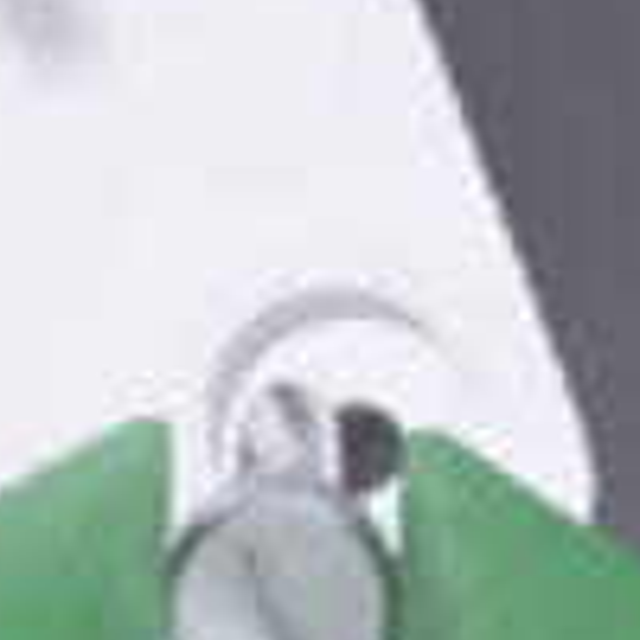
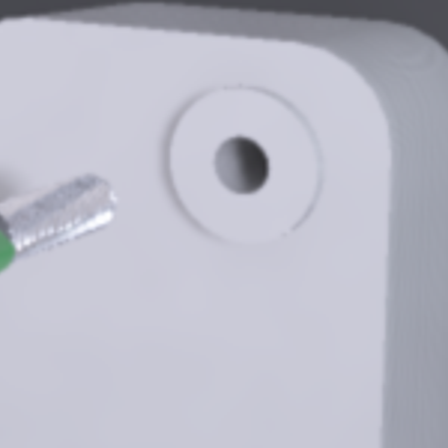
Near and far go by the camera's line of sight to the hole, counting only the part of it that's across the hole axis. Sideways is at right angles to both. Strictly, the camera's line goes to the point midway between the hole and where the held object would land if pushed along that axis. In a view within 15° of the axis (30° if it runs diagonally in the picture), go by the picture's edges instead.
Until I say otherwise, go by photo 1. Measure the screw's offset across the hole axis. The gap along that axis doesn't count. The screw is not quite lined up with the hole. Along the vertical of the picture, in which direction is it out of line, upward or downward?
Upward
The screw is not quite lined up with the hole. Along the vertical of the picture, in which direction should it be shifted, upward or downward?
Downward
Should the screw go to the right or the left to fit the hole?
It should go to the right.
